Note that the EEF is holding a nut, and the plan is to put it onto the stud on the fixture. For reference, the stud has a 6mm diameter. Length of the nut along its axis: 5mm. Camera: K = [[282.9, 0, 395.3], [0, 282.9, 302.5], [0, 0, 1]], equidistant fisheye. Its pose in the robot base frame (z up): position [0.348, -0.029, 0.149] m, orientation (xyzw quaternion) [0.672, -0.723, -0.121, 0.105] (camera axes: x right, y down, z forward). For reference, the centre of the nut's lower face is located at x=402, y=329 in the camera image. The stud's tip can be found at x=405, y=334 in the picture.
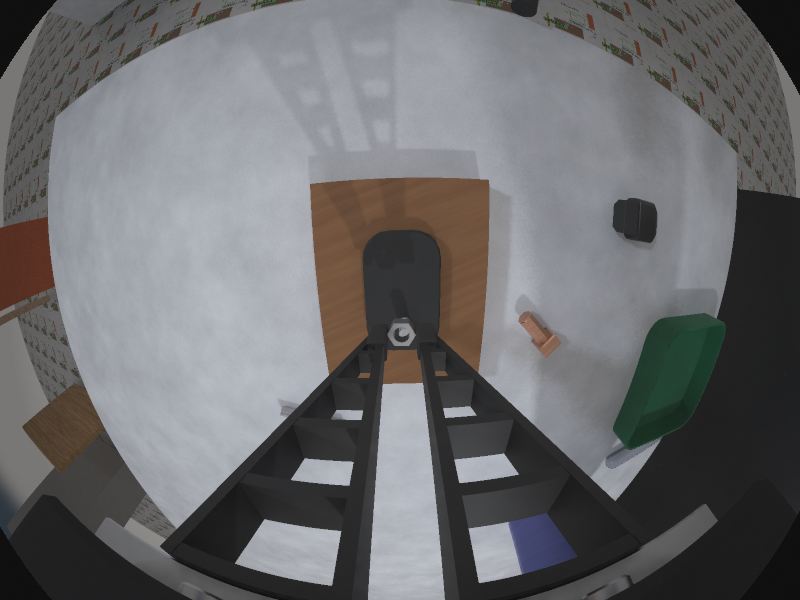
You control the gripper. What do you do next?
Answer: Tilt the nut's back end 3° to the right, pivoting on its leading end. Move the nut 1.4 mm to the right and 6.6 mm away from the viewer. Then slide it straight on.
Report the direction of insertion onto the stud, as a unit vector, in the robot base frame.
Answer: [0.00, 0.00, -1.00]
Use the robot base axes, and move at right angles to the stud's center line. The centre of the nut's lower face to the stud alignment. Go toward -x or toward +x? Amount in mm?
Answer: -x, 6.6 mm
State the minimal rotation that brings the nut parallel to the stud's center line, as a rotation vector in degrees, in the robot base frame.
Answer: [3, 1, 0]
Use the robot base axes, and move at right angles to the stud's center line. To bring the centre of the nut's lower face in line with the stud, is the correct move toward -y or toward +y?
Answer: -y
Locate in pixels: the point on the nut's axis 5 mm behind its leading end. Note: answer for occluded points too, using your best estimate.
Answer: x=401, y=334
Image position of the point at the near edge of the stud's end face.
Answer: x=405, y=328
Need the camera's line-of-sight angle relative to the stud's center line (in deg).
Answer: 25°
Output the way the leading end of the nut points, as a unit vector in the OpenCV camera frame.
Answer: [0.06, -0.34, 0.94]
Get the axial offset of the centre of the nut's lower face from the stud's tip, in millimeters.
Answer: 9.0 mm
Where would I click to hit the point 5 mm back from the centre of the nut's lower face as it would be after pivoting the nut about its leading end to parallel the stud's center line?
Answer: x=402, y=334
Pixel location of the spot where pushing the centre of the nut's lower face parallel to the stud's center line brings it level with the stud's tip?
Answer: x=401, y=320
